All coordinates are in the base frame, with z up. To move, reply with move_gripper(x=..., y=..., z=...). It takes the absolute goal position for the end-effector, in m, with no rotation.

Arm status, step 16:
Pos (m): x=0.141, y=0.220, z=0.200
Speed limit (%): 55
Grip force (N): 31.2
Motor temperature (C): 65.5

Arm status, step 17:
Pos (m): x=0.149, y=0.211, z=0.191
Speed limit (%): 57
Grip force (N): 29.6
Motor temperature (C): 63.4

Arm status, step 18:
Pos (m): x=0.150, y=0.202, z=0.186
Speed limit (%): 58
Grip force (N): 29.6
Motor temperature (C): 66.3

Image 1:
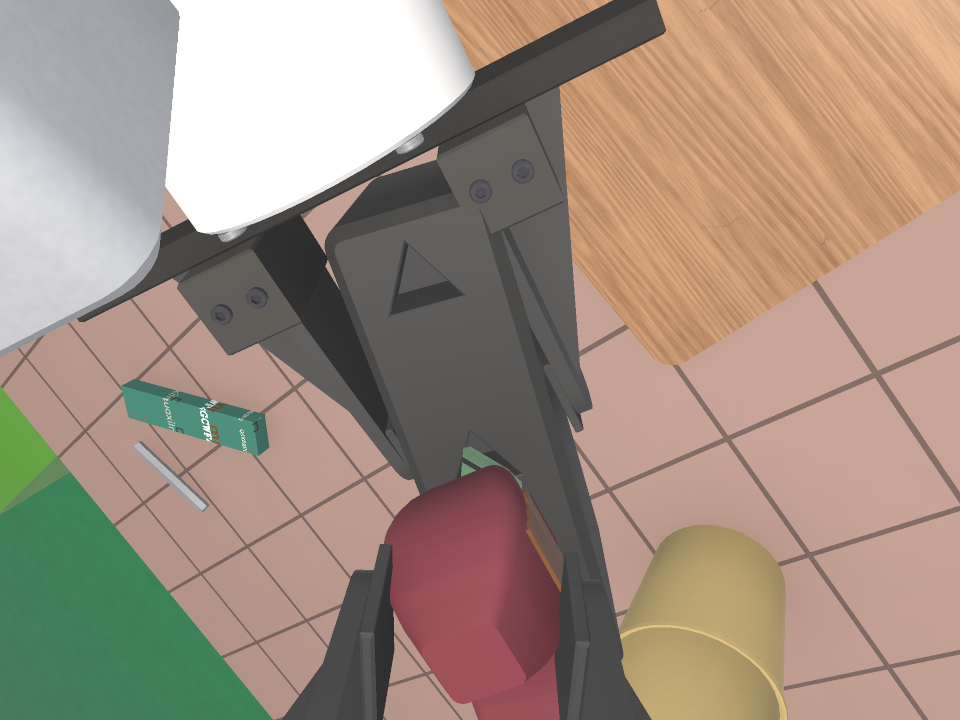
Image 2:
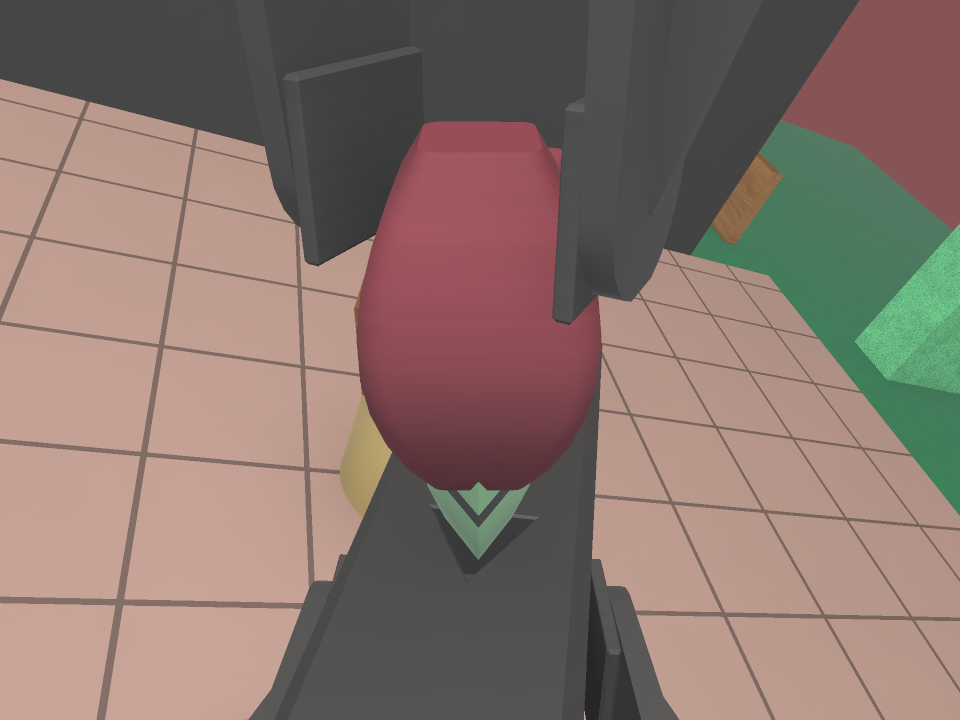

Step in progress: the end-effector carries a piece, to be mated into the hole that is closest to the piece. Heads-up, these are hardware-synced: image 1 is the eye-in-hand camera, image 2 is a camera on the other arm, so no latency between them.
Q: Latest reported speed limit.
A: 58%
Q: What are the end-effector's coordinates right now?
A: x=0.150, y=0.202, z=0.186
